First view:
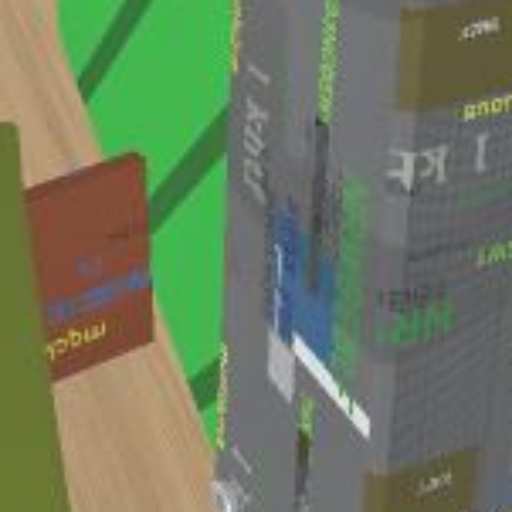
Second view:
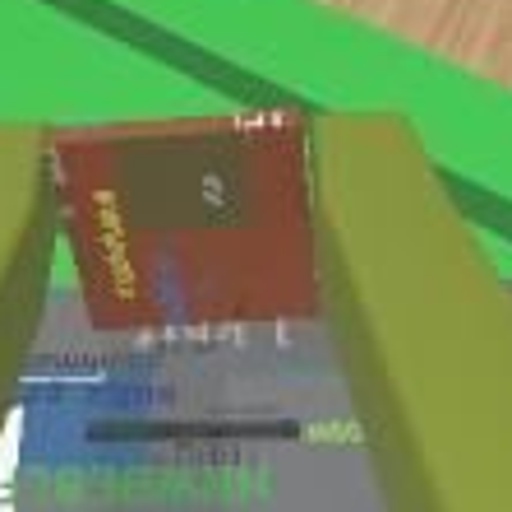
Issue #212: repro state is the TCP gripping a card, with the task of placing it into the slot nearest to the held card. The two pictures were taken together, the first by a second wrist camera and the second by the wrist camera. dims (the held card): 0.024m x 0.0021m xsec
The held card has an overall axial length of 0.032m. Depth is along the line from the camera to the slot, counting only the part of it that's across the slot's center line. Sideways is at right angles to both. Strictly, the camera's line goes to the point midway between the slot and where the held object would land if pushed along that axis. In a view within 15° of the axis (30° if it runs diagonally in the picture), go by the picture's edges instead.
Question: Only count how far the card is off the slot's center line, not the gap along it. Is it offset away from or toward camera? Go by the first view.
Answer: Toward
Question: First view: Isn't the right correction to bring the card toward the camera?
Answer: No
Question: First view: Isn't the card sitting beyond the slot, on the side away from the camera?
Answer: No
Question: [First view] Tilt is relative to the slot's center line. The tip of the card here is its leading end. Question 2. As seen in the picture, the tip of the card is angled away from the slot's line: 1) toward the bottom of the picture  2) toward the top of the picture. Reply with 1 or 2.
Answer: 2
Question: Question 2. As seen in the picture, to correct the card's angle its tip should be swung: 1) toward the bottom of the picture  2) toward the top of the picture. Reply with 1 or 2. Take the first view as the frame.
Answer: 1
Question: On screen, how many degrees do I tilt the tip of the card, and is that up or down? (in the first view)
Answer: 4.8°, down
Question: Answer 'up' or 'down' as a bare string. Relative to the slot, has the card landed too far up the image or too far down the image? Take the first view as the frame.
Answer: up
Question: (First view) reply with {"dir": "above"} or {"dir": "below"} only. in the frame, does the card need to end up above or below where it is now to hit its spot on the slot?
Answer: {"dir": "below"}
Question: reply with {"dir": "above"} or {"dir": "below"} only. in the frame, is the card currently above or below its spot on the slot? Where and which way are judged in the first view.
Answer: {"dir": "above"}
